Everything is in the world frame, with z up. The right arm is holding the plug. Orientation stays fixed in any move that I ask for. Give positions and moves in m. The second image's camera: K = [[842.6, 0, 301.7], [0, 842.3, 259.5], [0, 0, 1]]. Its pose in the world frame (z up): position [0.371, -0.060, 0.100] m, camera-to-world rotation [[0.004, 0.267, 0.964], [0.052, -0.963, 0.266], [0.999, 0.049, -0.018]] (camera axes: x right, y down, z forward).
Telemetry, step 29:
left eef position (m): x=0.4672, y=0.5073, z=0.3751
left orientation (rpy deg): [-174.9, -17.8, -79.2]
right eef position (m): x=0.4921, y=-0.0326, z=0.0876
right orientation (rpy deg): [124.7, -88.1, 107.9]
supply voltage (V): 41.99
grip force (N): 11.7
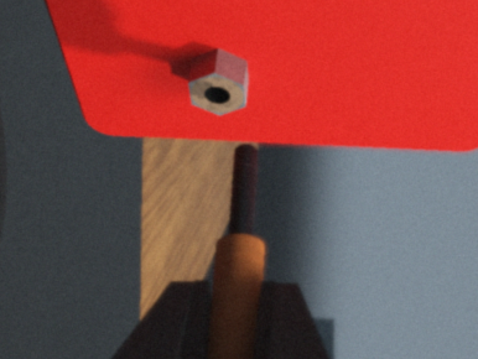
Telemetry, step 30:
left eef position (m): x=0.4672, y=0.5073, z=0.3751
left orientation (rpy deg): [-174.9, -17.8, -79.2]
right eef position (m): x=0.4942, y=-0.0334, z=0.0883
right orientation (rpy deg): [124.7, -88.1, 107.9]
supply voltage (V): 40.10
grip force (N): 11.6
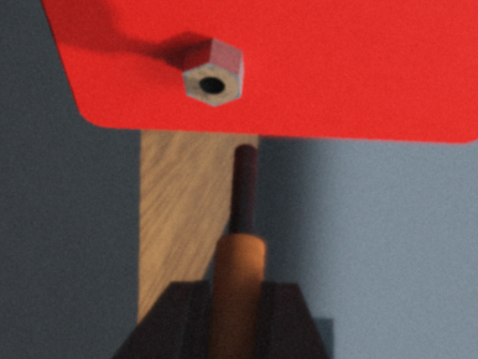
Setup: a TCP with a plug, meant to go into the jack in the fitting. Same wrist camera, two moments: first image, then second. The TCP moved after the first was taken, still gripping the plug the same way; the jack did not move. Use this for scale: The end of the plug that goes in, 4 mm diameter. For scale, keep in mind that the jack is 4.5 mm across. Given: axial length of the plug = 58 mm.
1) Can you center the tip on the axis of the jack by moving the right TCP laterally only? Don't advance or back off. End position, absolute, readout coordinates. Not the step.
x=0.4908, y=-0.0325, z=0.0819
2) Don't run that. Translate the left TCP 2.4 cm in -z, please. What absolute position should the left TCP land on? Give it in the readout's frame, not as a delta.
x=0.4672, y=0.5073, z=0.3511
